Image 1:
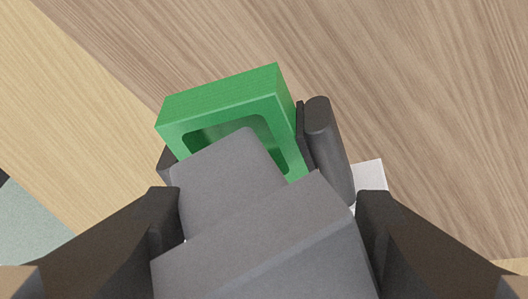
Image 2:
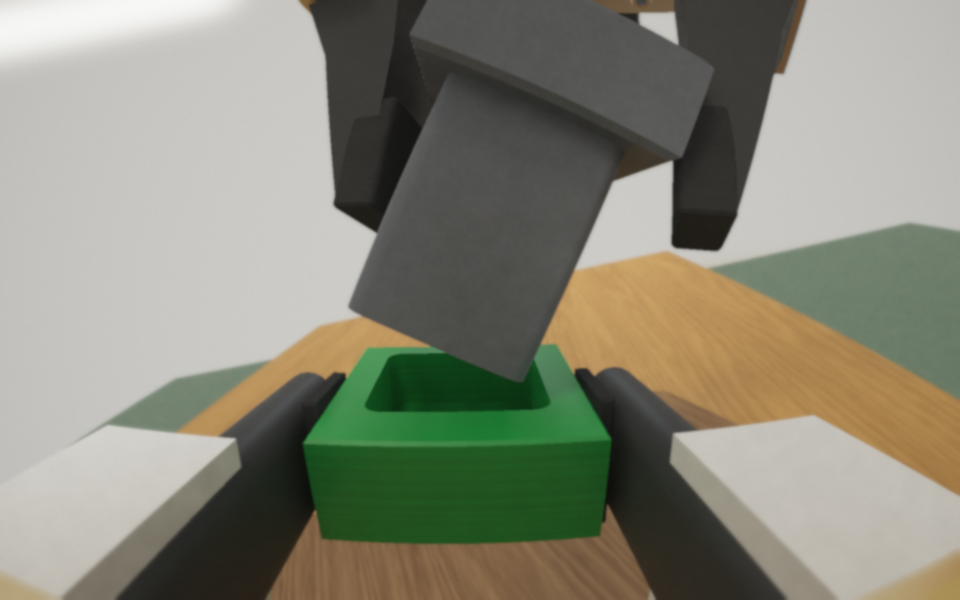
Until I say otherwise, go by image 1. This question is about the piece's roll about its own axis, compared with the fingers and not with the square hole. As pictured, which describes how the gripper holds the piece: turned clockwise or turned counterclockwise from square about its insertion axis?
It's held turned counterclockwise from square.
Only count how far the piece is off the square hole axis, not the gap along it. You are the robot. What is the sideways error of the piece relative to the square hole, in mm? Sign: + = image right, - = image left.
-2.0 mm
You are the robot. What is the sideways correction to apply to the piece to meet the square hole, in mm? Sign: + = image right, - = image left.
+2.0 mm
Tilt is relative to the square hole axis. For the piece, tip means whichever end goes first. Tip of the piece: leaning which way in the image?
Left
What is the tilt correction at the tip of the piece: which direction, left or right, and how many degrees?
Right, 19°
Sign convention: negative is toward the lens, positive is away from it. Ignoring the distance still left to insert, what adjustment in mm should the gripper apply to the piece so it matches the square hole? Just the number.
-1.7
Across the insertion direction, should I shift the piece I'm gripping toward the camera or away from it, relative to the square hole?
I should shift it toward the camera.
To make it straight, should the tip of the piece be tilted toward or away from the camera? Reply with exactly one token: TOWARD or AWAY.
TOWARD
